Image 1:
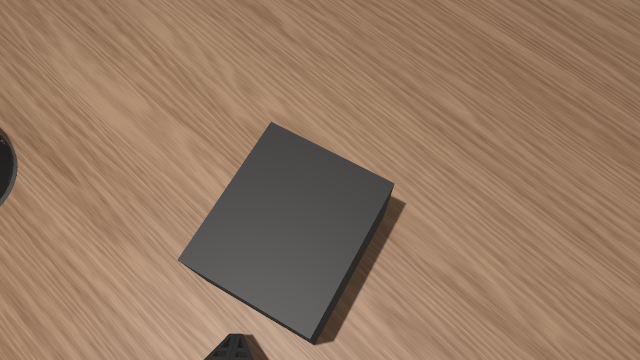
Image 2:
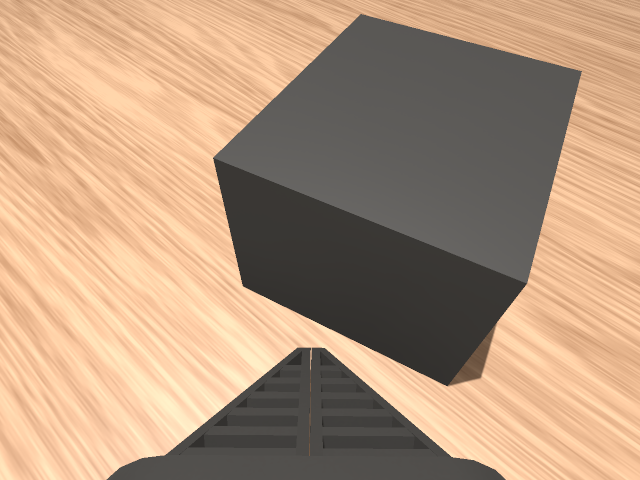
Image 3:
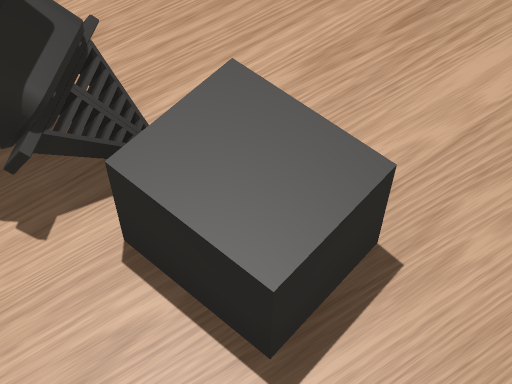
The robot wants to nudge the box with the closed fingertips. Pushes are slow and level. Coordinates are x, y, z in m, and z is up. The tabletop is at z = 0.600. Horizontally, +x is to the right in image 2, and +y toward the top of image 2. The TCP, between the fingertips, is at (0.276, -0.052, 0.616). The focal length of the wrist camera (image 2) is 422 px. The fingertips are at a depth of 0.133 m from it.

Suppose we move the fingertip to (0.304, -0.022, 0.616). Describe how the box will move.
It slides, and turns counterclockwise by about 10° (seen from above).
